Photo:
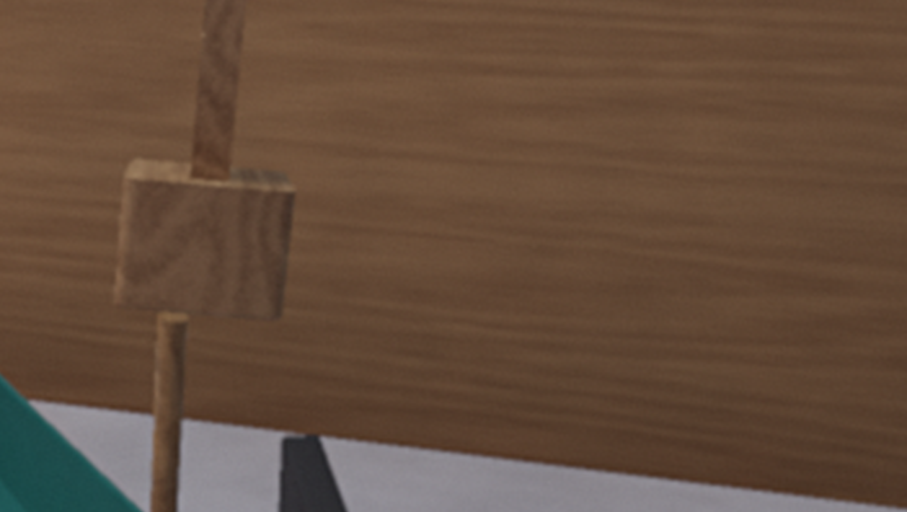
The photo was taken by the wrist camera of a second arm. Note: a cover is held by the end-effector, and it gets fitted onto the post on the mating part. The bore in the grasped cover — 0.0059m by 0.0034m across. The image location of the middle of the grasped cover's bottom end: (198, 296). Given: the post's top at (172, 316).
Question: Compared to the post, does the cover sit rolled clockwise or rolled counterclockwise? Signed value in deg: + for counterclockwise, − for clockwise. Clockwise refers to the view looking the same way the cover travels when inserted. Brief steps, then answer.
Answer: Across its lower end, its midline runs from (119, 289) to (277, 303)
Matched to the post, that would run from (119, 291) to (276, 302)
So it's rolled about 4° clockwise
So: -4

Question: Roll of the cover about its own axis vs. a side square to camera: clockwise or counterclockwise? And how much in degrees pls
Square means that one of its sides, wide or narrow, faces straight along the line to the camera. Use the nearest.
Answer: 1° counterclockwise

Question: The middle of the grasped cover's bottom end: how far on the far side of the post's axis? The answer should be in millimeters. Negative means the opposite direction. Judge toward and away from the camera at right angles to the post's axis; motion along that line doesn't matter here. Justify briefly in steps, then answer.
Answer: Lower end at (198, 296), post at (172, 316)
Gap along the axis ≈ 7.5 mm
Pushed straight on, it lands at (193, 376)
Its miss has a component of 59.0 px toward the camera
Scale that way ≈ 2.3 px/mm
Offset = 59.0 / 2.3 = 25.7 mm
So: -25.7

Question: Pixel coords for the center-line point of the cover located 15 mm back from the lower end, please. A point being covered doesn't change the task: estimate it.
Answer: (213, 128)

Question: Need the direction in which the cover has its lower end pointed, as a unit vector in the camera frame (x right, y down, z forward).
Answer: [-0.08, 0.96, 0.28]

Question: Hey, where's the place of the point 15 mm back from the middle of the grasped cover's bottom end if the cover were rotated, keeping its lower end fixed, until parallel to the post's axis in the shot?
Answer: (206, 127)

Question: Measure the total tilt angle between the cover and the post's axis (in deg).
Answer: 2
